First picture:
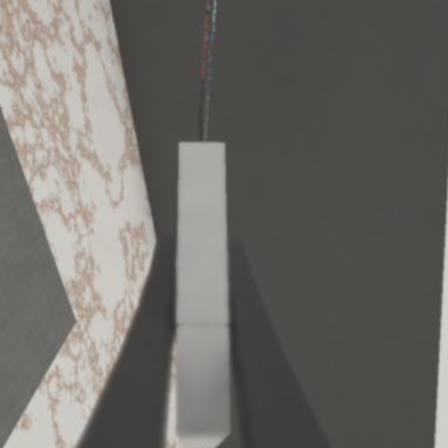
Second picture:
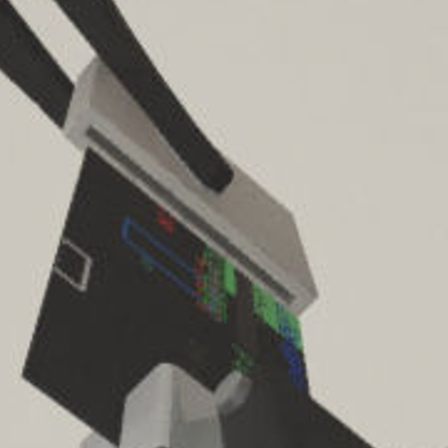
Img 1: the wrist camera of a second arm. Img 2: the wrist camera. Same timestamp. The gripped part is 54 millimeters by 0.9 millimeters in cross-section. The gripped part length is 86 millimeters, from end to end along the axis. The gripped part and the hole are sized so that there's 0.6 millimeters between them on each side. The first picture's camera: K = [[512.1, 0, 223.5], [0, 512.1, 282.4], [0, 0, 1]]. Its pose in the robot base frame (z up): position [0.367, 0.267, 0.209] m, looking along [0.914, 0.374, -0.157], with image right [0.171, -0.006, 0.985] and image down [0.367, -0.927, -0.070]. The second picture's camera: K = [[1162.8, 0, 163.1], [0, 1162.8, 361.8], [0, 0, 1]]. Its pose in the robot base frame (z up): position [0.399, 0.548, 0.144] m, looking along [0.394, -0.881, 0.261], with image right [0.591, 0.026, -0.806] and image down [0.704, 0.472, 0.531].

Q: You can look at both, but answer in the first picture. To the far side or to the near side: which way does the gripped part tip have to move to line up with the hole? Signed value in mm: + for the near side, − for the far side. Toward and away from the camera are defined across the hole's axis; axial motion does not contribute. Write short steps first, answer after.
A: The first picture: tip at (200, 179), hole at (200, 216)
The second picture: tip at (196, 237), hole at (194, 219)
Let g be the gap along the axis, d the offset away from the first picture's camera, and s the offset to the right in the first picture
s ≈ 0.0 mm
In the first picture it looks 9.3 mm out along the axis: 0.89 g - 0.45 d = 9.3
In the second picture it looks 3.5 mm out along the axis: 0.33 g + 0.69 d + 0.65 s = 3.5
Solving: g = 10.5 mm, d = 0.1 mm
Final answer: 0.1
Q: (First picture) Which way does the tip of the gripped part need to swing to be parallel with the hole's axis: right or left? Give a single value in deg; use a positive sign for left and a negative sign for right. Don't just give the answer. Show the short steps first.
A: Tip at (200, 179)
50 mm back along its center line: (210, 26)
If it were straight, that would be at (200, 25)
The difference has a component of 10.5 px right
At about 3.52 px/mm, that's 10.5 / 3.52 = 3.0 mm
Its back end leans asin(3.0 / 50) = 3° that way, so its tip points left
Final answer: -3
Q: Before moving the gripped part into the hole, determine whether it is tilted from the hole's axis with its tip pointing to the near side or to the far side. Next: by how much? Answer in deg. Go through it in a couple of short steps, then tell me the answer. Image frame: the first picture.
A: Tip at (200, 179)
50 mm back along its center line: (210, 26)
If it were straight, that would be at (200, 25)
The difference has a component of 0.4 px to the far side
At about 2.84 px/mm, that's 0.4 / 2.84 = 0.1 mm
Its back end leans asin(0.1 / 50) = 0° that way
Final answer: 0°
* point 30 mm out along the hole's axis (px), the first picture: (200, 114)
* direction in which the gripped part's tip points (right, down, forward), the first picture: [-0.04, 0.94, -0.34]
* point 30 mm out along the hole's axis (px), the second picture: (199, 275)
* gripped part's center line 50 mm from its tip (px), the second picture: (193, 362)
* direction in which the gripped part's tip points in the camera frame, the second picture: [0.03, -0.48, 0.88]
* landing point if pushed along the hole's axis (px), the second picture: (194, 219)
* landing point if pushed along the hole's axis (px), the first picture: (200, 216)
